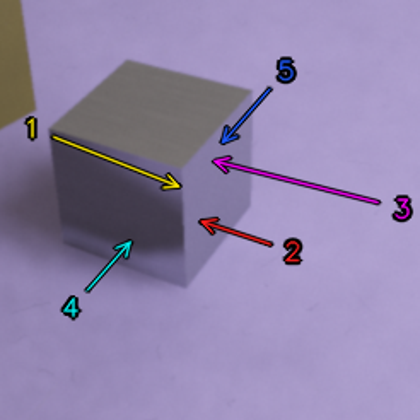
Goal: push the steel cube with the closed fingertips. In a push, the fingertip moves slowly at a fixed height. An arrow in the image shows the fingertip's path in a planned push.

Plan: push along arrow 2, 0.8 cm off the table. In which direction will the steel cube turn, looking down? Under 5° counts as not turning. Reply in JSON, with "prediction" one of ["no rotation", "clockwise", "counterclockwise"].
{"prediction": "no rotation"}
